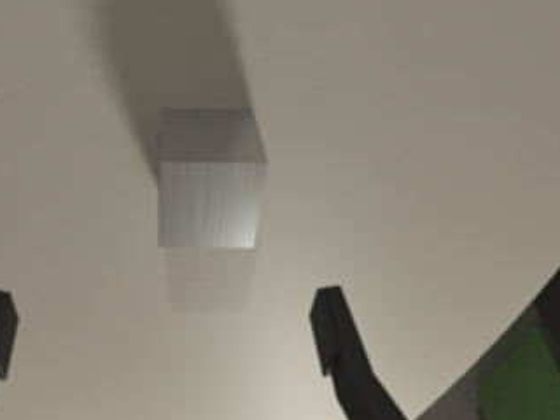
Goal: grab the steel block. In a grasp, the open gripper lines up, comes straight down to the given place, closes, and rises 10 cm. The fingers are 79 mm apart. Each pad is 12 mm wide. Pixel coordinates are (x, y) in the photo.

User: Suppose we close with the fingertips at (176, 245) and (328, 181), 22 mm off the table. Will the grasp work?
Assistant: No
